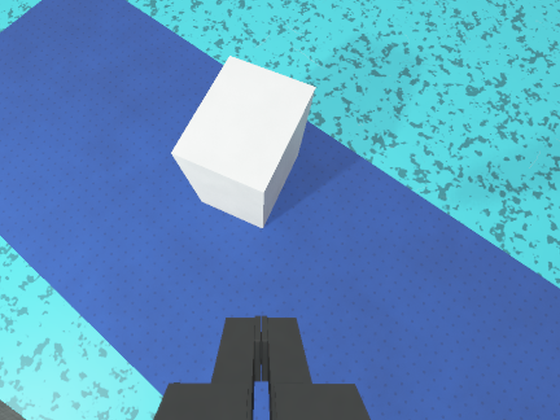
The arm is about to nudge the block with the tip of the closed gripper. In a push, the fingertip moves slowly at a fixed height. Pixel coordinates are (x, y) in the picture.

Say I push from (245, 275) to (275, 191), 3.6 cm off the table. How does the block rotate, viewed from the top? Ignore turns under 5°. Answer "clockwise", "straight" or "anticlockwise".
anticlockwise
